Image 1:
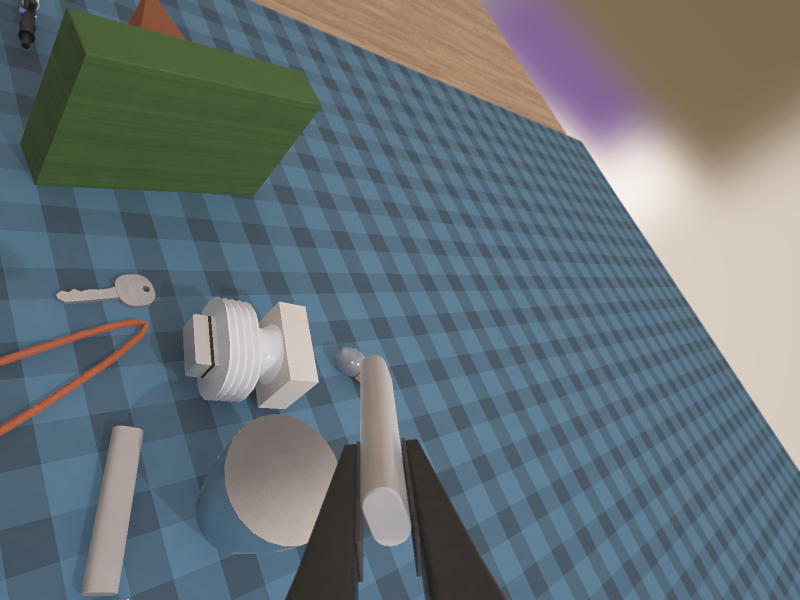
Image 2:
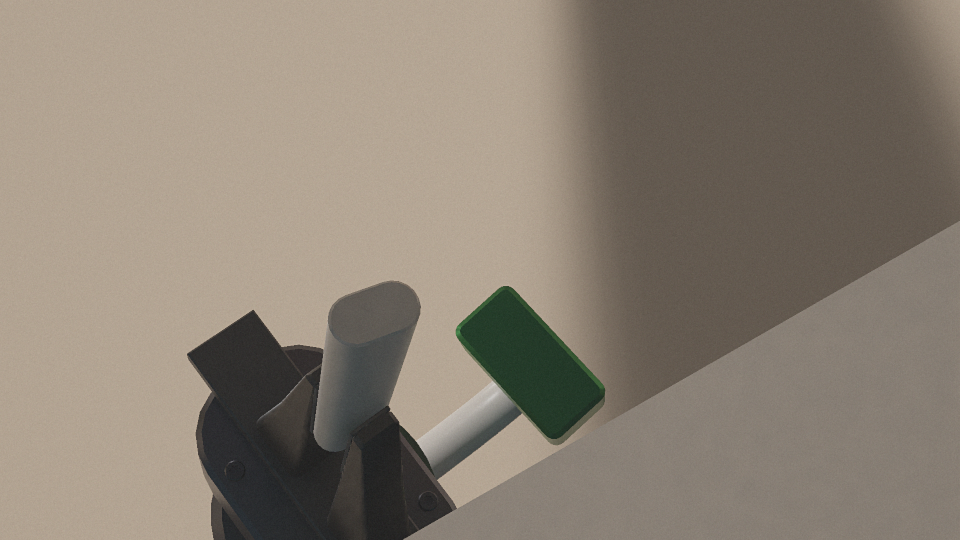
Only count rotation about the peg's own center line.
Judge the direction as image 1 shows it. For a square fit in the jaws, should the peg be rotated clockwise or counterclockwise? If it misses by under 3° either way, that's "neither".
clockwise
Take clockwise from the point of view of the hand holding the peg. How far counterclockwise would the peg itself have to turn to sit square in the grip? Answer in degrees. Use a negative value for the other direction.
-15
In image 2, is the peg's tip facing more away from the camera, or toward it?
toward
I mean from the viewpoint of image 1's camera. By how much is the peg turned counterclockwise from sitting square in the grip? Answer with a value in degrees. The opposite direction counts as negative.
15
